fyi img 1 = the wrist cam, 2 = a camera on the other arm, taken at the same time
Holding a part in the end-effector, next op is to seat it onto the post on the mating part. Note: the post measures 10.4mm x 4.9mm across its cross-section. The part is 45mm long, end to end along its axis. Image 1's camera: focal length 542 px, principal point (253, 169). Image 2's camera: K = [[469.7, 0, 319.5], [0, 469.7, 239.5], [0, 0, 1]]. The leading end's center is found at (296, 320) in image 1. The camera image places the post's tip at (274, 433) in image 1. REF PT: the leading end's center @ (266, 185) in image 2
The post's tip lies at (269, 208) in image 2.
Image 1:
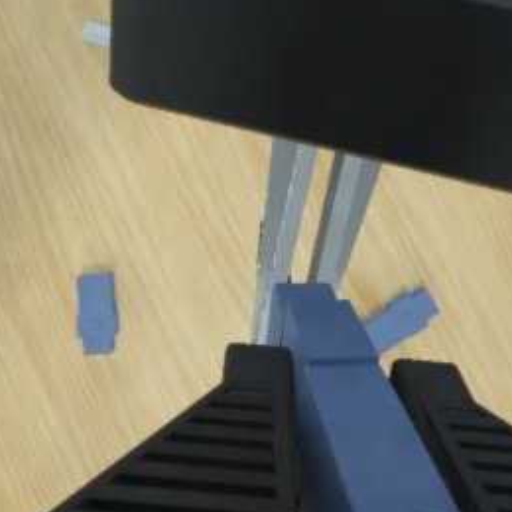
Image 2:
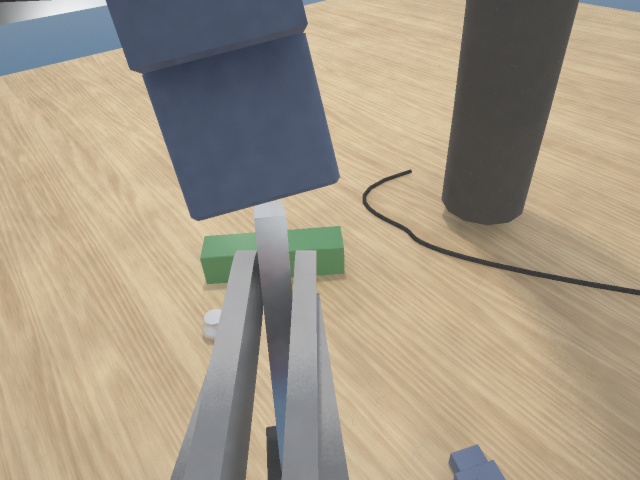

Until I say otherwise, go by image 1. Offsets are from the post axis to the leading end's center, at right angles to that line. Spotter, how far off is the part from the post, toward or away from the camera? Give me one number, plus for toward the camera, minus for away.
+35.8 mm
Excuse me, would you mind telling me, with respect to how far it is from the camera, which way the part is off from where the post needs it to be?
Too near the camera
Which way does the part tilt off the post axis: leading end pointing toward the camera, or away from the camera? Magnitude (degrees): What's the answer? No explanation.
toward, 4°
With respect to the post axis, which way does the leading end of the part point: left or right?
left
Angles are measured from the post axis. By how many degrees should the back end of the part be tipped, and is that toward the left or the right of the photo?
10°, toward the left.
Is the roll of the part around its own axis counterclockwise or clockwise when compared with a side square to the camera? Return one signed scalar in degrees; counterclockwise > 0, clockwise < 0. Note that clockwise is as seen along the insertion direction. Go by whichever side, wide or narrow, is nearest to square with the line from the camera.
-24
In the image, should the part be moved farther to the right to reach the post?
No
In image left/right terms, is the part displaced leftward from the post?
No
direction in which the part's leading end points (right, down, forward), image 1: [-0.15, -0.36, 0.92]
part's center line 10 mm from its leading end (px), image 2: (229, 59)
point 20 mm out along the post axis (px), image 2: (256, 79)
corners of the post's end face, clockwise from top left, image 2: (254, 202), (282, 200), (285, 215), (253, 218)
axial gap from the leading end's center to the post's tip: 10.8 mm
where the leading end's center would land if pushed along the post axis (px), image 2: (277, 303)
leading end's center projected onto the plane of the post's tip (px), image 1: (293, 288)
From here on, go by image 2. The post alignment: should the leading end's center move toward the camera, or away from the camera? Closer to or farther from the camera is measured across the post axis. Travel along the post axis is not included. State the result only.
away
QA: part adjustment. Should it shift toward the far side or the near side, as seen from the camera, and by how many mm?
Far side, 36.2 mm
